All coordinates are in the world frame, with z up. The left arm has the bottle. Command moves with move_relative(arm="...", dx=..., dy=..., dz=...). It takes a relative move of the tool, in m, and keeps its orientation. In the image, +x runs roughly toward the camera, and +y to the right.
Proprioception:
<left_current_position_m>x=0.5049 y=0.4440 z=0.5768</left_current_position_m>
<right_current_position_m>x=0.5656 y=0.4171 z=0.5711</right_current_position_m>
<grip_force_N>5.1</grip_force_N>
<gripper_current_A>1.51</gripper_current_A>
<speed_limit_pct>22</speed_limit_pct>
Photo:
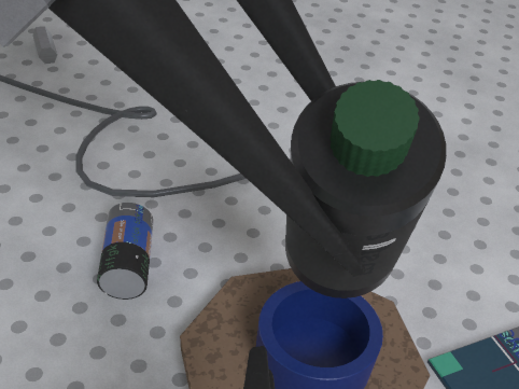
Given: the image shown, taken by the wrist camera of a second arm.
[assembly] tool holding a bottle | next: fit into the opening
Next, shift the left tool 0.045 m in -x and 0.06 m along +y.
move_relative(arm="left", dx=-0.0450, dy=0.0600, dz=0.0000)
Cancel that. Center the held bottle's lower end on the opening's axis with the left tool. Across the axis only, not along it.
move_relative(arm="left", dx=0.0011, dy=-0.0001, dz=0.0000)
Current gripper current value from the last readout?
1.51 A
